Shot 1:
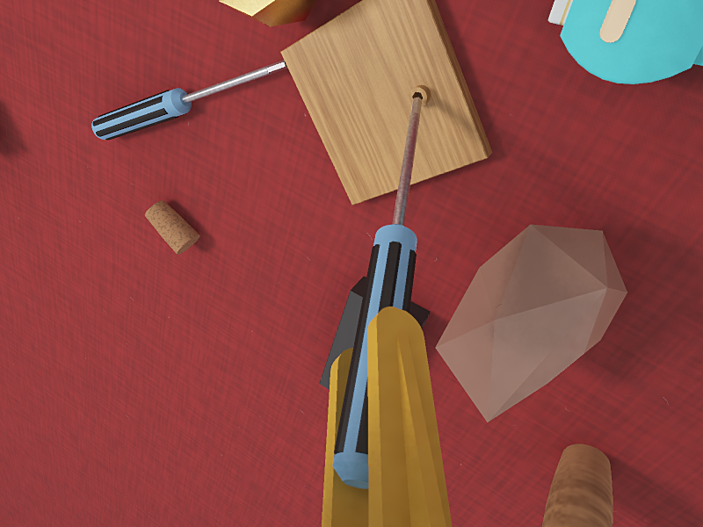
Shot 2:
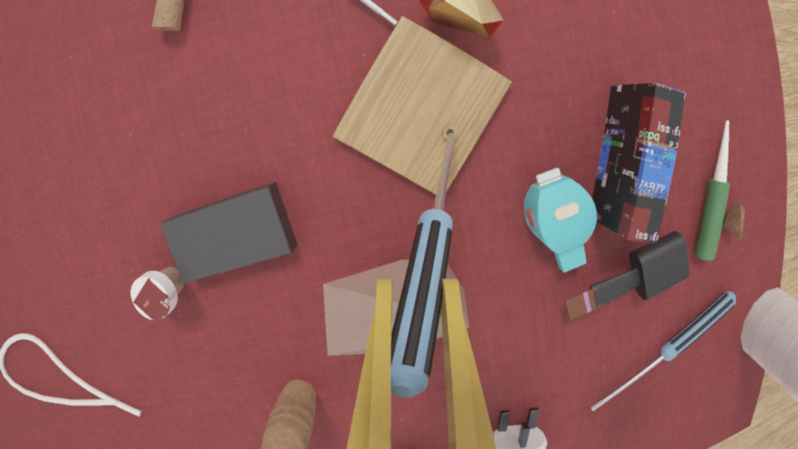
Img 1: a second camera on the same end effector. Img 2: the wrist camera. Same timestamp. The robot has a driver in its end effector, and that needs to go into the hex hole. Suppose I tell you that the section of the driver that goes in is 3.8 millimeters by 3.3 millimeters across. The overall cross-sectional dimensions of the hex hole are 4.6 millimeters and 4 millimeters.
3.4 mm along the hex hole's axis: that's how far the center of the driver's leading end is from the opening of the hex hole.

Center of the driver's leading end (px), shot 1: (417, 100)
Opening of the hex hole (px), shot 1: (417, 97)
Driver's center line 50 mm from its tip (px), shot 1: (403, 192)
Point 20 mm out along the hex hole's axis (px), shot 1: (398, 108)
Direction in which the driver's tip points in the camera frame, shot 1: [0.17, -0.79, 0.59]
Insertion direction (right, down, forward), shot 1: [0.45, -0.45, 0.77]
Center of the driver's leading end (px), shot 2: (451, 135)
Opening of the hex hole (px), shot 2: (450, 132)
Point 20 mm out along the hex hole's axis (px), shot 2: (455, 135)
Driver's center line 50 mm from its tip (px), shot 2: (441, 192)
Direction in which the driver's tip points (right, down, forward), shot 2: [0.19, -0.64, 0.74]
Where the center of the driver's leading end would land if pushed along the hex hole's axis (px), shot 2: (450, 135)
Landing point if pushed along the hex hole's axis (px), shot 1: (420, 99)
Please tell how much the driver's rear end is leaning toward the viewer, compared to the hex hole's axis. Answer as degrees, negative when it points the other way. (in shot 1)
0
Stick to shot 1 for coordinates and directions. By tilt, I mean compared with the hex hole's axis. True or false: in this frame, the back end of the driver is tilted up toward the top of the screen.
False
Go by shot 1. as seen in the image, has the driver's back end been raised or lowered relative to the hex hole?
it's been lowered.
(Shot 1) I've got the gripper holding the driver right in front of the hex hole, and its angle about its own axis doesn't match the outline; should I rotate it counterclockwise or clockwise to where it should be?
Rotate it 14° clockwise.
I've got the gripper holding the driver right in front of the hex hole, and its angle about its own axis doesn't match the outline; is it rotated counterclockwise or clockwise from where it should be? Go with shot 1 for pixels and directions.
It's rotated 14° counterclockwise from where it should be.
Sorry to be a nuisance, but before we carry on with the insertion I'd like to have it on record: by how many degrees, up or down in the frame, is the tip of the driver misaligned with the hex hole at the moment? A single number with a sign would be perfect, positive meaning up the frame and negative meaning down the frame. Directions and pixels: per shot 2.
+25°
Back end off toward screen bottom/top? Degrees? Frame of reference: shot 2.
Toward screen bottom, 25°
